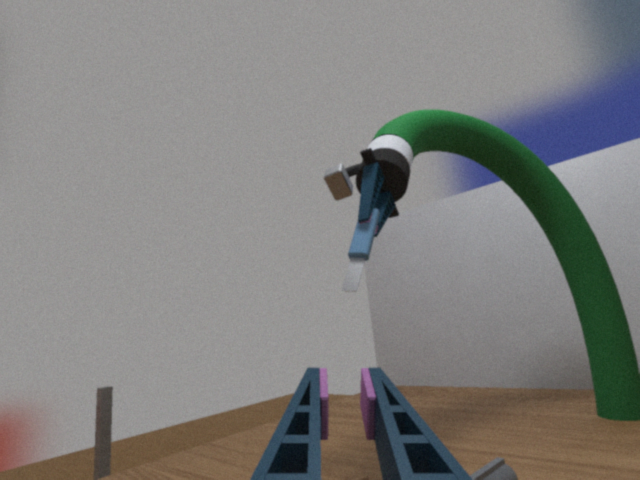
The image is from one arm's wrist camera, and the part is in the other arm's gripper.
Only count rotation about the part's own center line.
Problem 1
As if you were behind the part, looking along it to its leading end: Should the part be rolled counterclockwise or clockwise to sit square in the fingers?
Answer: Clockwise
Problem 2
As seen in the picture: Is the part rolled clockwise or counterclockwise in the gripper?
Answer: Clockwise
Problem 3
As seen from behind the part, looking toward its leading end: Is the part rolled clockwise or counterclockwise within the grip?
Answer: Counterclockwise
